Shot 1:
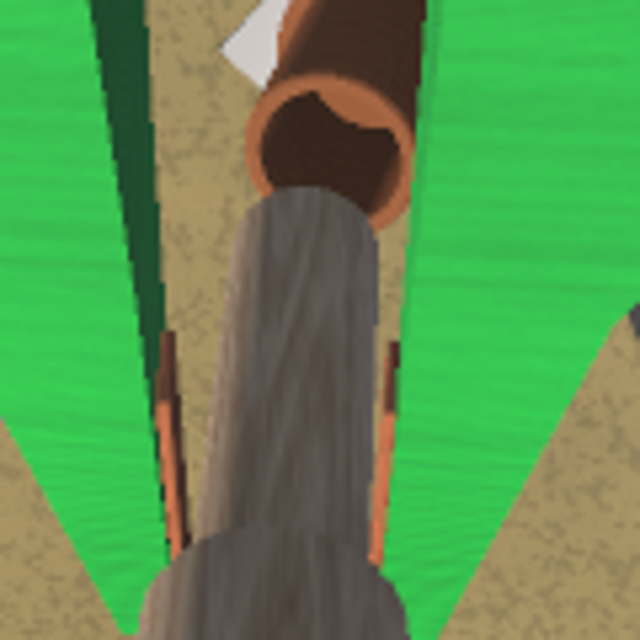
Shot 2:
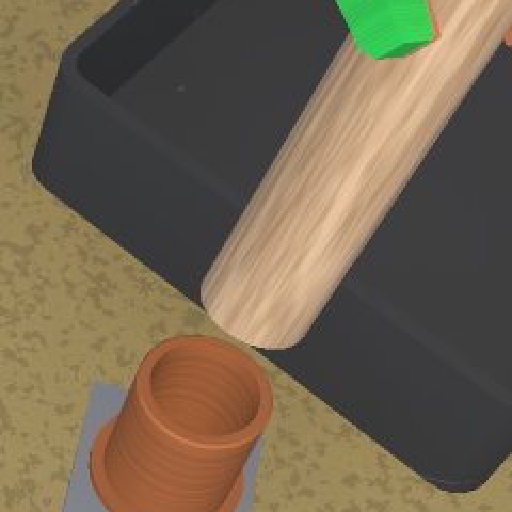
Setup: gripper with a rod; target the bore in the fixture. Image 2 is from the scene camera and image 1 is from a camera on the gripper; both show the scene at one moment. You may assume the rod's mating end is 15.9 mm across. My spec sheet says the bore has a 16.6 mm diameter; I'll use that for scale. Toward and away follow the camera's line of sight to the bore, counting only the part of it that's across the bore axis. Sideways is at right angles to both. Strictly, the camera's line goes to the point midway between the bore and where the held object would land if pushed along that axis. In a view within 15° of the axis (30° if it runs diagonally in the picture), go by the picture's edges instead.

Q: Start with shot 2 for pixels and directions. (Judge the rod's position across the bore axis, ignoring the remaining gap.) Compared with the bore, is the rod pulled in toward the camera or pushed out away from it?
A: Pushed out

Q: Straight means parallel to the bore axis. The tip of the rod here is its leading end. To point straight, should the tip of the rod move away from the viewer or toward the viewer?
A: away

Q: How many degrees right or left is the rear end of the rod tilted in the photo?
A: 5° right.

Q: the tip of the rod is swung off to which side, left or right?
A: left

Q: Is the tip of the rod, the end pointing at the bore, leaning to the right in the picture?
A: No

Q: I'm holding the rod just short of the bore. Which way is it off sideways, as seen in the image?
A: Right.

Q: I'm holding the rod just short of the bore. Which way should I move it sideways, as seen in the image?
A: Left.

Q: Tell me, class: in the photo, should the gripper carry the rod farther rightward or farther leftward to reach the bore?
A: It should carry it farther leftward.
